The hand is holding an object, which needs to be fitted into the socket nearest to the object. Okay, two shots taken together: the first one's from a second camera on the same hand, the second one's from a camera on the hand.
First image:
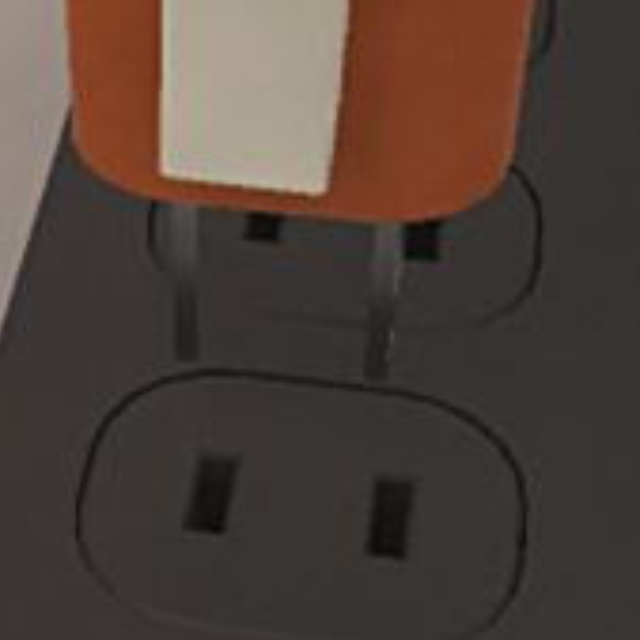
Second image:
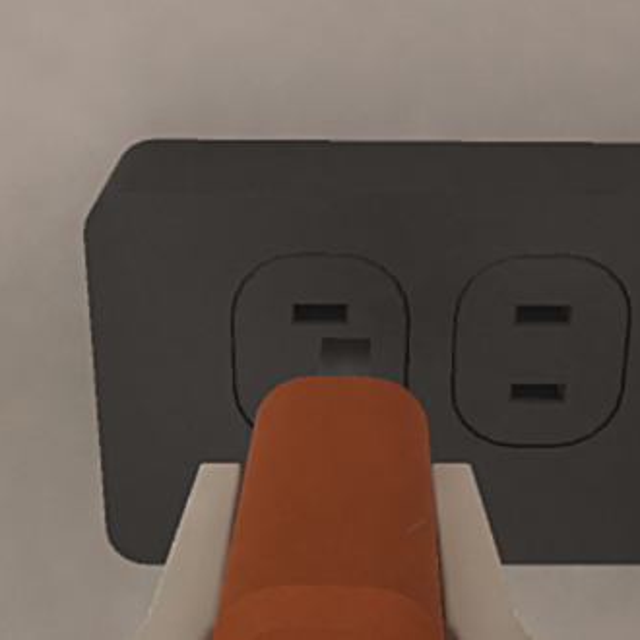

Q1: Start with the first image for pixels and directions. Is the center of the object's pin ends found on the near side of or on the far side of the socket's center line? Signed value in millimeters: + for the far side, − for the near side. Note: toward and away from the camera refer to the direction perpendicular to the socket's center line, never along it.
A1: 3.7
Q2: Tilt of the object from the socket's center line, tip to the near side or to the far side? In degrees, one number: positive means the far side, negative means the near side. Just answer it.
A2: 1
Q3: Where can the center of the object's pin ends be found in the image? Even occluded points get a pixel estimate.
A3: (285, 342)
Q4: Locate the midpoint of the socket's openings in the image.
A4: (301, 503)
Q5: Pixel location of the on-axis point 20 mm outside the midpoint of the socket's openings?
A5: (324, 295)
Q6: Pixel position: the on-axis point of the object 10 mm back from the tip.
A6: (289, 232)
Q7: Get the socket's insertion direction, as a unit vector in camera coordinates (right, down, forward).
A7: [0.00, 0.69, 0.73]
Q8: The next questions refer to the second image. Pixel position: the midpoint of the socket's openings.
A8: (320, 353)
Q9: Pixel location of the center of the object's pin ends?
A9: (345, 385)
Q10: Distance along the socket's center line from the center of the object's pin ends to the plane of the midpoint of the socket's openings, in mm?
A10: 12.0 mm
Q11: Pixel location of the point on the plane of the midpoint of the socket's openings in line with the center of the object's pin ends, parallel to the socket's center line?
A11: (346, 338)
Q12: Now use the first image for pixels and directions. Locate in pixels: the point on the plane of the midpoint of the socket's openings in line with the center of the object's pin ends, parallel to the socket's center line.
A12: (273, 462)
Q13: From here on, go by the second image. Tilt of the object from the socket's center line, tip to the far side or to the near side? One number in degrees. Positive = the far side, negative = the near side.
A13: 2
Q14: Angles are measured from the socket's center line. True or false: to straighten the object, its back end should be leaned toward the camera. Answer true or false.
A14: false
